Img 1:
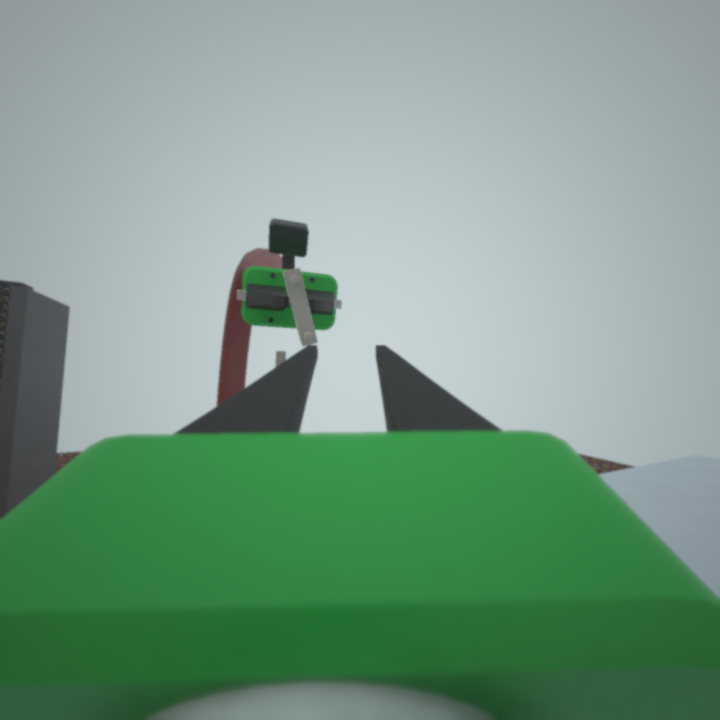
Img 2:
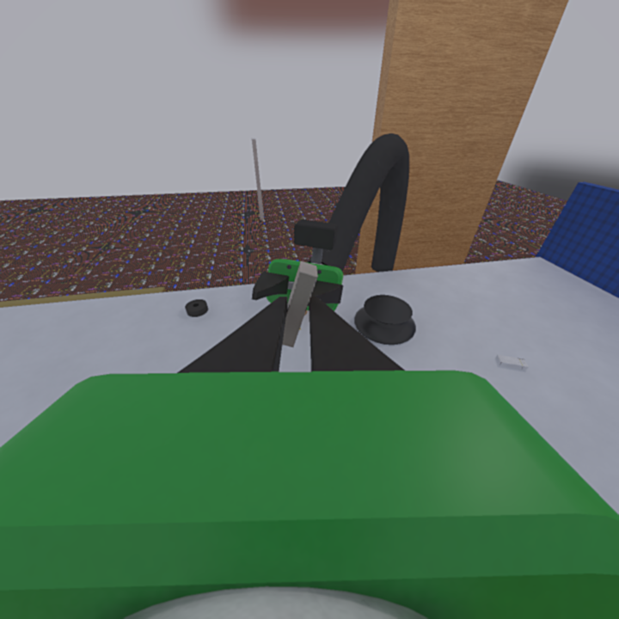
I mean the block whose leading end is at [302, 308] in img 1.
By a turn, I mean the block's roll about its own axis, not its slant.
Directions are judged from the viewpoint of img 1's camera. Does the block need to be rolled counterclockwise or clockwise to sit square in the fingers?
Clockwise
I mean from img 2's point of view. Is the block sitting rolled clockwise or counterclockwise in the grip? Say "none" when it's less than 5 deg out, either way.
Clockwise
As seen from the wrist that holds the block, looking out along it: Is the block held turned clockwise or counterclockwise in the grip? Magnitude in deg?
Clockwise, 17 deg
